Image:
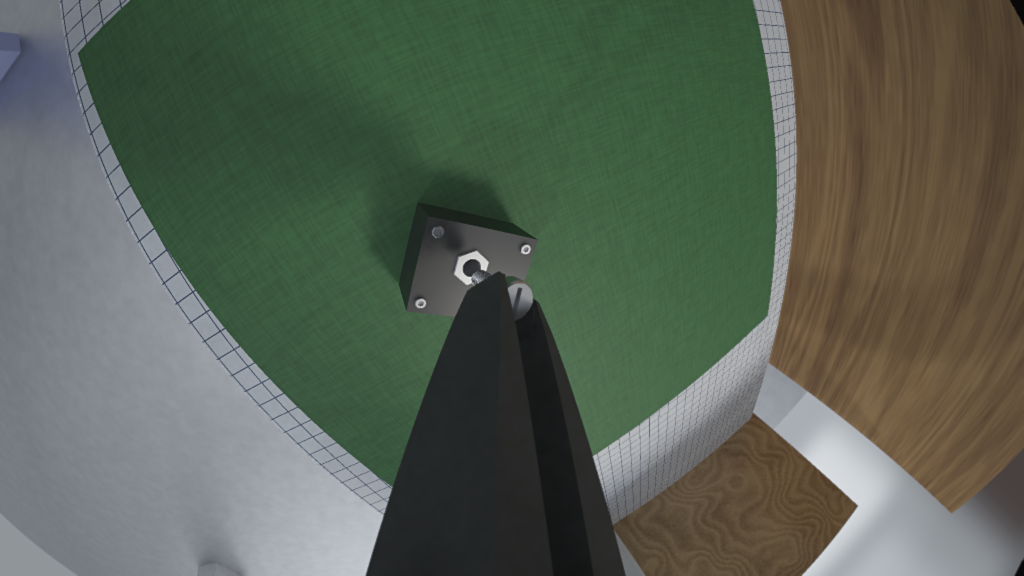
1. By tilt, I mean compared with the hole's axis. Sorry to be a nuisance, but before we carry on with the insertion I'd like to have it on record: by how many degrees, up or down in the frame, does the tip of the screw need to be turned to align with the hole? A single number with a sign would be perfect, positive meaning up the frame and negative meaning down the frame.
+4.8°

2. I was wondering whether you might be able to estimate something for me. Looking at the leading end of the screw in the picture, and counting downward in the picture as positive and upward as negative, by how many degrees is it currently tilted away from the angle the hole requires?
+4.8°

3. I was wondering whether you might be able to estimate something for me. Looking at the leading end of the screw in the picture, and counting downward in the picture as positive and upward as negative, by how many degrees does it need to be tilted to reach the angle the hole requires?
-4.8°

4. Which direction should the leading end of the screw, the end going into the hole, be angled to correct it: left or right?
right

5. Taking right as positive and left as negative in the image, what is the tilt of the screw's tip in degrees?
-8.5°

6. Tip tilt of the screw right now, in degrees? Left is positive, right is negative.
+8.5°
